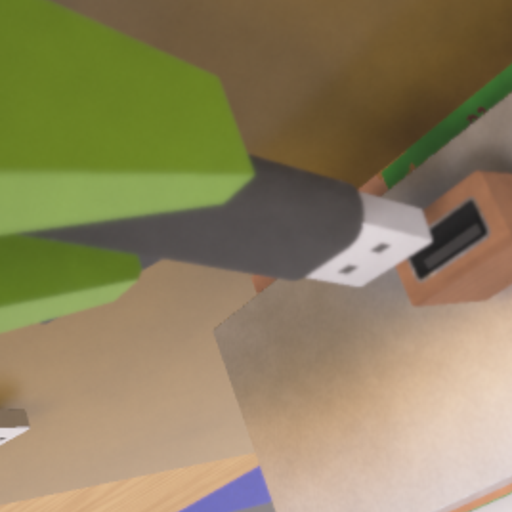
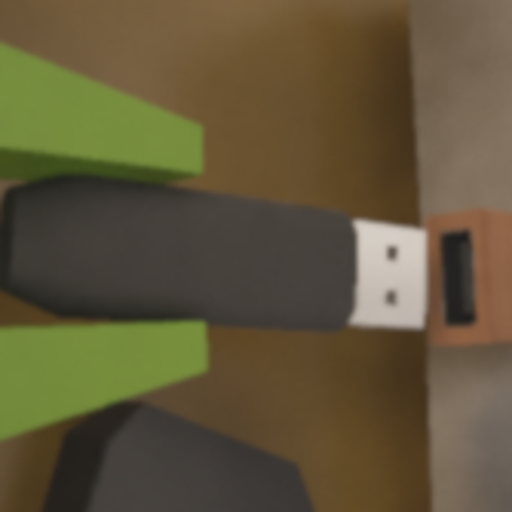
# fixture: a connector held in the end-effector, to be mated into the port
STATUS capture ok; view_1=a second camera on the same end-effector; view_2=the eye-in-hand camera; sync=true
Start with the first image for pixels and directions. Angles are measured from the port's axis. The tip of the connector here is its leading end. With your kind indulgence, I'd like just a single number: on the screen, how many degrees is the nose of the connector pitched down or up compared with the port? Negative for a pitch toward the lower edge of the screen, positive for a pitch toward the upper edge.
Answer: -9°
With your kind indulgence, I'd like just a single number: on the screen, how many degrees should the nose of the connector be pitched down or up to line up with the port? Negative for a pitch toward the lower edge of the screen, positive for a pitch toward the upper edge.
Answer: +9°
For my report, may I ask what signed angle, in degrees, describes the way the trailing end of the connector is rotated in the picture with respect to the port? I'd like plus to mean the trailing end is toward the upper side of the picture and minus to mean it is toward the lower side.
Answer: +9°
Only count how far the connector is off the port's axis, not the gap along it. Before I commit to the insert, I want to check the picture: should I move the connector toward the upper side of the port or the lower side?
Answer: Move it toward the upper side in the picture.
